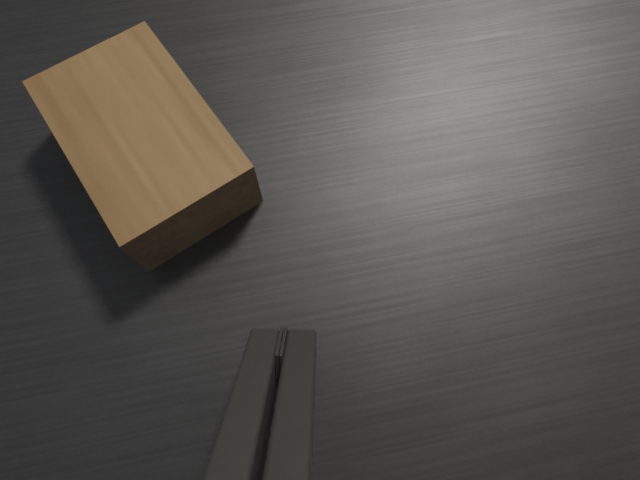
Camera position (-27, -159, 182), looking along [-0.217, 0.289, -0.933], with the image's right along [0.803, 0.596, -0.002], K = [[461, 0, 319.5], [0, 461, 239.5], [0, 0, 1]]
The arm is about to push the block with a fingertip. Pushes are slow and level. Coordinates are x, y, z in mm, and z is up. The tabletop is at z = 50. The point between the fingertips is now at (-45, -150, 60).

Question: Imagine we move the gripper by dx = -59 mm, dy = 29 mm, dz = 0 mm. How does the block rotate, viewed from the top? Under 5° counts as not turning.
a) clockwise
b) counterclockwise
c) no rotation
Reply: b
